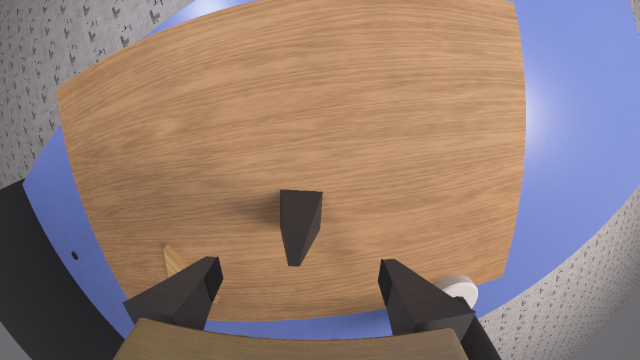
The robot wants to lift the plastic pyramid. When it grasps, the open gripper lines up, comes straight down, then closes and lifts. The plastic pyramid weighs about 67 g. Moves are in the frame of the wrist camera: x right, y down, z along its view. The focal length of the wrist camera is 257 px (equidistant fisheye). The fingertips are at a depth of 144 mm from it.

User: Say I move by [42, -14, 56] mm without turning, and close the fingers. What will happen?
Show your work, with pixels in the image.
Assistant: Open fingertips: [296, 230] and [413, 228]
Their height above the table: 70 mm
Way in: a finger hits the plastic pyramid at [287, 249].
Answer: A finger hits the plastic pyramid on the way in.

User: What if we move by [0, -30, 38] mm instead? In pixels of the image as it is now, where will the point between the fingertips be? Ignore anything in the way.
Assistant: [302, 213]

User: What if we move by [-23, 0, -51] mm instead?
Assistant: [233, 309]
